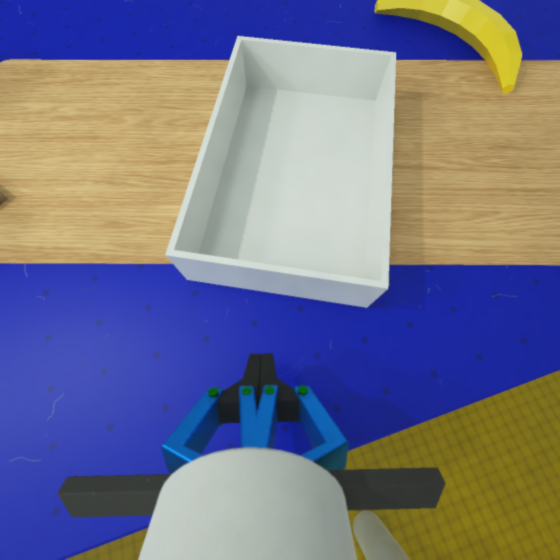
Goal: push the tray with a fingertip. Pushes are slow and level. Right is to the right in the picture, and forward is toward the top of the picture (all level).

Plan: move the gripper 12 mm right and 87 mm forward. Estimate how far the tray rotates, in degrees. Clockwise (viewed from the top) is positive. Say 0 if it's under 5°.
0

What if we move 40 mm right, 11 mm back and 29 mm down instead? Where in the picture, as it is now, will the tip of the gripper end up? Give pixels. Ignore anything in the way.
(327, 384)

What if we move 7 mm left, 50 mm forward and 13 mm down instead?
(253, 285)

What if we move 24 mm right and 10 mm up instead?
(305, 361)

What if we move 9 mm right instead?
(278, 363)
